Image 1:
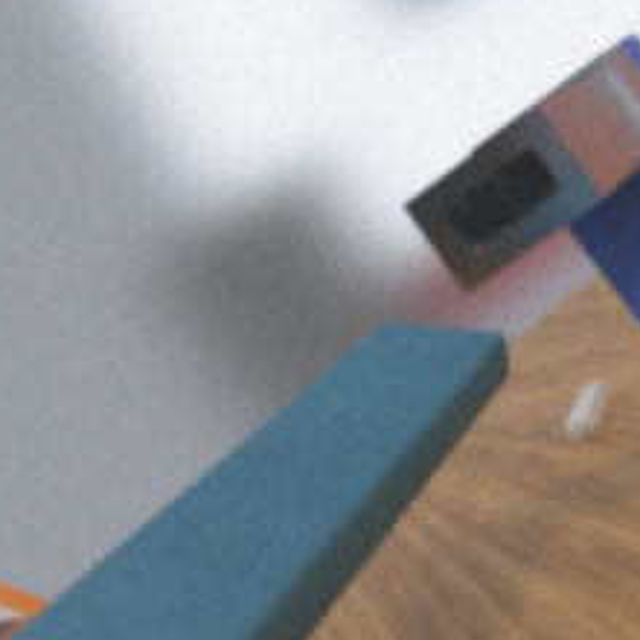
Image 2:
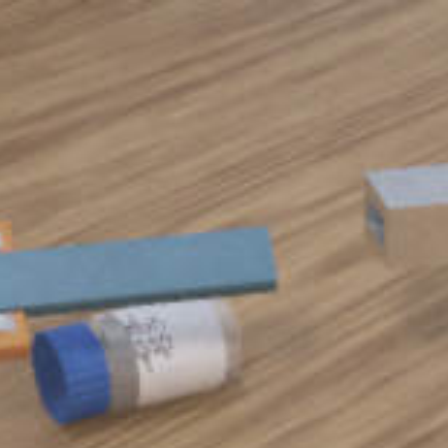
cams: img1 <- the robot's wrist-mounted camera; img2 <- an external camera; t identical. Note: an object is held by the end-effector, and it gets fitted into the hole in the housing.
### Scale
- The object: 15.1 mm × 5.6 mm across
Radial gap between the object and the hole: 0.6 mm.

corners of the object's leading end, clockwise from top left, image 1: x=379, y=321, x=506, y=332, x=510, y=380, x=384, y=368
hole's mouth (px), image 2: x=375, y=221
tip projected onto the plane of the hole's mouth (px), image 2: x=368, y=249
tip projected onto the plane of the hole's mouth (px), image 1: x=504, y=288
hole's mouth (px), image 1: x=500, y=202
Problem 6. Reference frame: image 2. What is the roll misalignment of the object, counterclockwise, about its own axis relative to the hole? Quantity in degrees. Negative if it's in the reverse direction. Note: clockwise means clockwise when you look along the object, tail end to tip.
-36.1
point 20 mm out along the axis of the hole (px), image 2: x=291, y=229
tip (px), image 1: x=443, y=351
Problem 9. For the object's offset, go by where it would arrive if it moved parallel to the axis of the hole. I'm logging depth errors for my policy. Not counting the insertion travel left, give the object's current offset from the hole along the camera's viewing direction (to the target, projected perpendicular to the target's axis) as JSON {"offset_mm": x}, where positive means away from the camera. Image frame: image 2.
{"offset_mm": 9.9}
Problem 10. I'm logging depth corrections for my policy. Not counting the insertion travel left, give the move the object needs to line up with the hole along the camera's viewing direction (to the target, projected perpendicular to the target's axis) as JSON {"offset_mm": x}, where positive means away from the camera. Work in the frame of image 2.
{"offset_mm": -9.9}
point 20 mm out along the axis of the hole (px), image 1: x=447, y=243
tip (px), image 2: x=271, y=258
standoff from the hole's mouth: 0.0235 m
